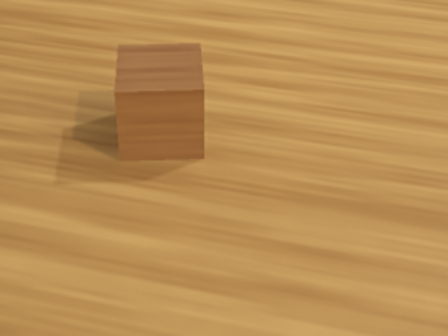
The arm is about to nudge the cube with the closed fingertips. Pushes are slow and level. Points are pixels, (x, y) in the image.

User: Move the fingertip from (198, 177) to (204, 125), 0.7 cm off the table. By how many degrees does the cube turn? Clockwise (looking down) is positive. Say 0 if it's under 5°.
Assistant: -25
